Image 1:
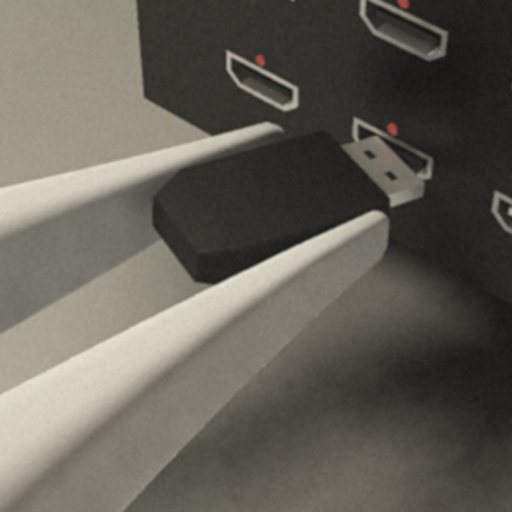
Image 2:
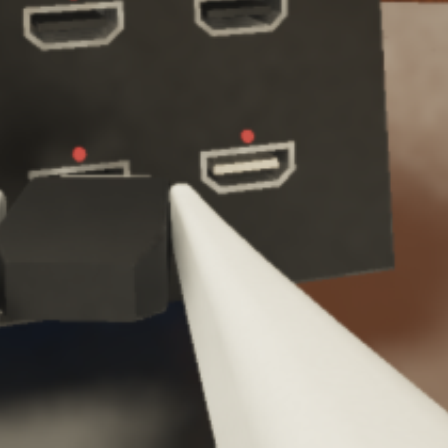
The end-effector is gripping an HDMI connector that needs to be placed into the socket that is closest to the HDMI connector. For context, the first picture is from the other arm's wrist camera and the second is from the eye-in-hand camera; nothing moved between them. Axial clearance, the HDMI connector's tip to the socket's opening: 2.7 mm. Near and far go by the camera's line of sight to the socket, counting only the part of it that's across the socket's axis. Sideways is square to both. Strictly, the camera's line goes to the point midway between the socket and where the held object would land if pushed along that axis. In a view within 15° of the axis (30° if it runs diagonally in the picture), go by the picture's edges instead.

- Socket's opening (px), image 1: [391, 152]
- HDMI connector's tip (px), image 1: [399, 169]
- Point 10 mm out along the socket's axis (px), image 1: [355, 183]
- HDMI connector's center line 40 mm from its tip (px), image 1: [180, 236]
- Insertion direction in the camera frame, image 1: [0.57, -0.50, 0.65]
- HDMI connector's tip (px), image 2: [106, 190]
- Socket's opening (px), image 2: [80, 187]
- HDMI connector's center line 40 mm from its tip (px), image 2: [70, 288]
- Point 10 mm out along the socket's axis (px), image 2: [95, 212]
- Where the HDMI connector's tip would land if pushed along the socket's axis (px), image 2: [102, 184]
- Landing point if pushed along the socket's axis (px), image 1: [409, 161]

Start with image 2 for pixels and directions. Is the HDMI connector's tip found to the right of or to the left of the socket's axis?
Right

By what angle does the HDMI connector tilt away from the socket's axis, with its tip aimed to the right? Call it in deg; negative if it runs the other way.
20

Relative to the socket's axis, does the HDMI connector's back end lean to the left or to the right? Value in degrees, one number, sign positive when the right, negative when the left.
-20

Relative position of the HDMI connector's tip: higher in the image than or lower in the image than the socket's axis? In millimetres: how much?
Higher, 0.3 mm

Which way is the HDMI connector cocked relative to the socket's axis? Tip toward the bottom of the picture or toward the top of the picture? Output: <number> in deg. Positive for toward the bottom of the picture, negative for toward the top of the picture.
6

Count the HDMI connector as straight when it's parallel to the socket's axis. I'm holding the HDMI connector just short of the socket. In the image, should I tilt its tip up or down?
Up

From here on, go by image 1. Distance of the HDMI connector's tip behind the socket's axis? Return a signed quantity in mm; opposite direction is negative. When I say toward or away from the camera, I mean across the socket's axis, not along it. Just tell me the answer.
-2.0

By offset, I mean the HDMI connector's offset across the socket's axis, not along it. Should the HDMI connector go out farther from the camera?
Yes
